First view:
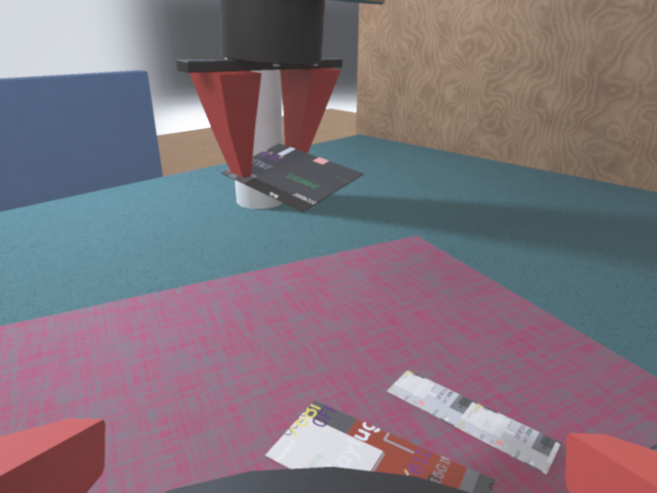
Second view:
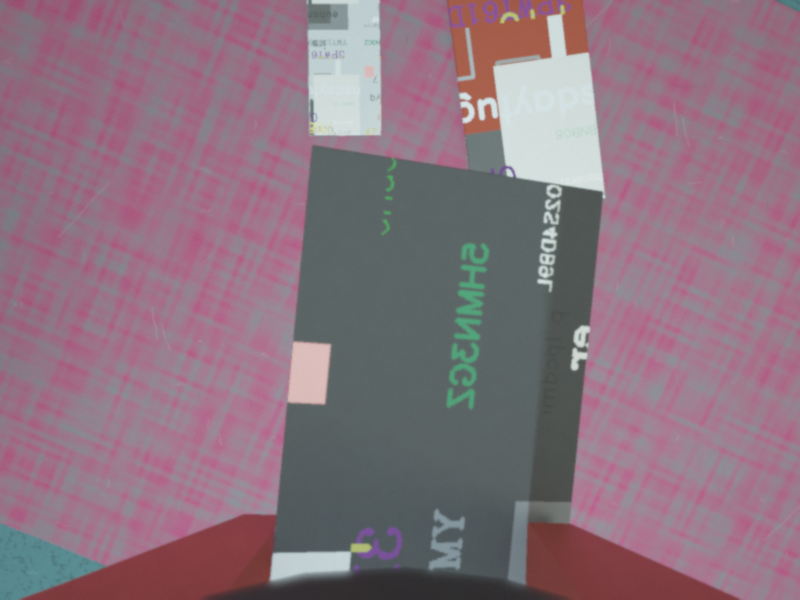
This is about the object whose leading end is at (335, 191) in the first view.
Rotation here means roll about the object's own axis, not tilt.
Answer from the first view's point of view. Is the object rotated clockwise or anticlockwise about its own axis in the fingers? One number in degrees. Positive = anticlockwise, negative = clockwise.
+15.6
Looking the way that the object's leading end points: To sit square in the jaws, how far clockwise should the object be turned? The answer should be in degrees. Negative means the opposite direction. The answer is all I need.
-15.6
